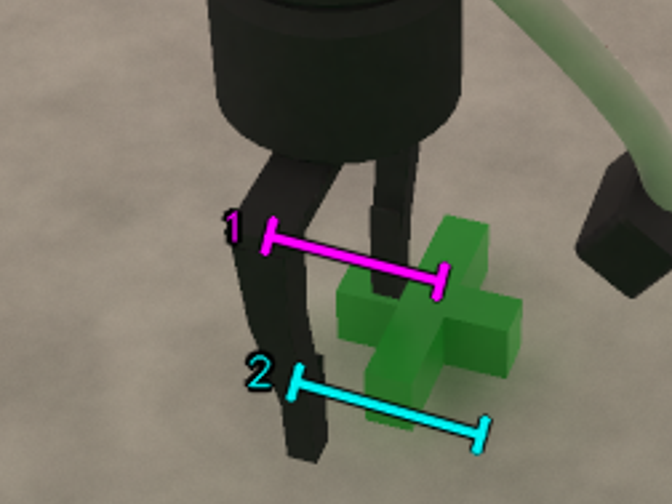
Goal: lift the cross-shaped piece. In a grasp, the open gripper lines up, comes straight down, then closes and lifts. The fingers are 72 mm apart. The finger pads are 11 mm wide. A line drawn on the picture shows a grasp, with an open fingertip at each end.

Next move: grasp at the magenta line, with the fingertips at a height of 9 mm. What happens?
A finger hits the cross-shaped piece on the way in.
